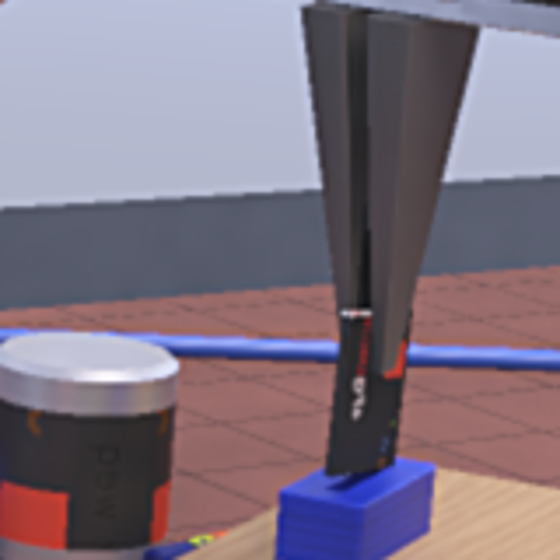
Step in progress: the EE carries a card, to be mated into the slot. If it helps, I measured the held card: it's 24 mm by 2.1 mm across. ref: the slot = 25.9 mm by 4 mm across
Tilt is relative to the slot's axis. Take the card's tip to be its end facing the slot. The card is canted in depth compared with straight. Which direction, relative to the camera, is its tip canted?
Toward the camera

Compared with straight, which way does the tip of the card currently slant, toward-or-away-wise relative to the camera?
Toward the camera

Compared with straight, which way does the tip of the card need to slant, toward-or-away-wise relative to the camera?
Away from the camera
